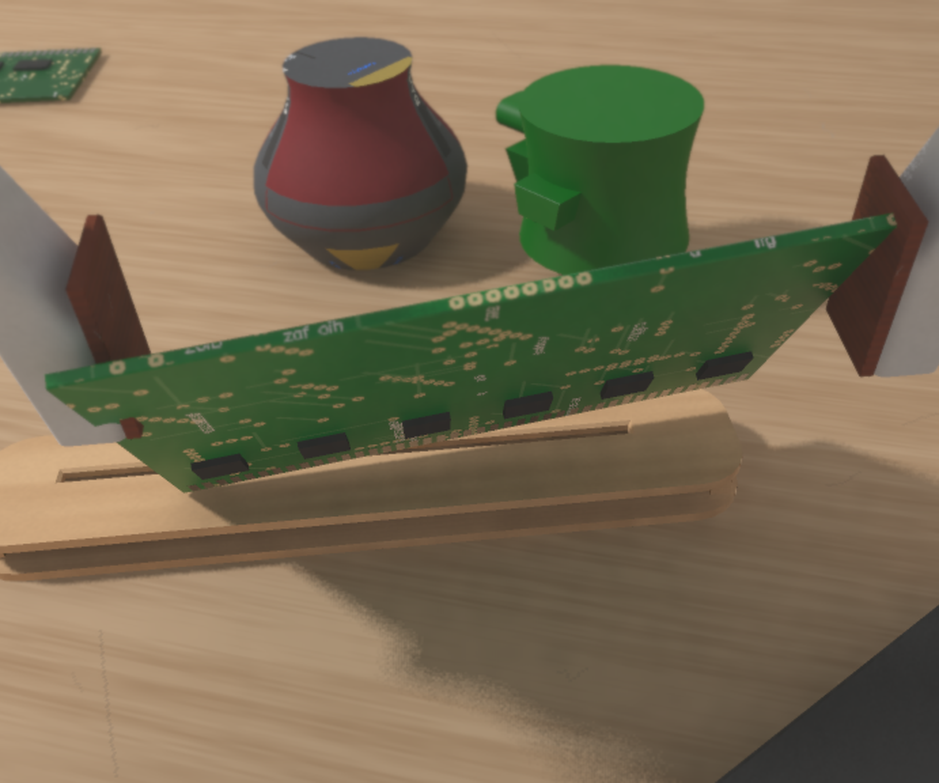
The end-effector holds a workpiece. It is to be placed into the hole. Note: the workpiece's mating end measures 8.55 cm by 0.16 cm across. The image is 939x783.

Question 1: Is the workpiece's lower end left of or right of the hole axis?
Right
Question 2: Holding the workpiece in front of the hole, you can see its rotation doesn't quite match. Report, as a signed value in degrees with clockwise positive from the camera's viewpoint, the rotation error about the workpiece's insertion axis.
-7 degrees
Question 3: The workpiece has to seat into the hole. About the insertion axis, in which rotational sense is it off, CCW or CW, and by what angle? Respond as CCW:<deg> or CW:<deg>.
CCW:7
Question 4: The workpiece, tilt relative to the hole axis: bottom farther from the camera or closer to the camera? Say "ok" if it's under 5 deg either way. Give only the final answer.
Farther
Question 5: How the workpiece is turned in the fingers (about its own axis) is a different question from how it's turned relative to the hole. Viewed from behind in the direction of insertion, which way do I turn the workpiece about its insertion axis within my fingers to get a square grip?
Clockwise
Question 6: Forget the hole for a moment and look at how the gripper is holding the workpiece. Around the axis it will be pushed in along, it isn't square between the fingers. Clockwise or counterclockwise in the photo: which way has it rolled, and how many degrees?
counterclockwise, 7 degrees
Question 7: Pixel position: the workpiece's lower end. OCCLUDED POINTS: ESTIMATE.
(471, 430)
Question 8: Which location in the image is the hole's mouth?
(348, 450)
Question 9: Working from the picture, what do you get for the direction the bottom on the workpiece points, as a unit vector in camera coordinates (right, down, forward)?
[-0.02, 0.27, 0.96]
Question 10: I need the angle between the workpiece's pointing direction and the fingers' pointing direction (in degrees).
28
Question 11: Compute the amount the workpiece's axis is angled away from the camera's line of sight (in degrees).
14
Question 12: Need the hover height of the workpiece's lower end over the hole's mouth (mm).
3.4
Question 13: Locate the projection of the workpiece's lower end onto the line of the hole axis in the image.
(345, 434)
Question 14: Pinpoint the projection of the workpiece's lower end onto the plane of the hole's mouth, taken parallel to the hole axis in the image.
(472, 447)
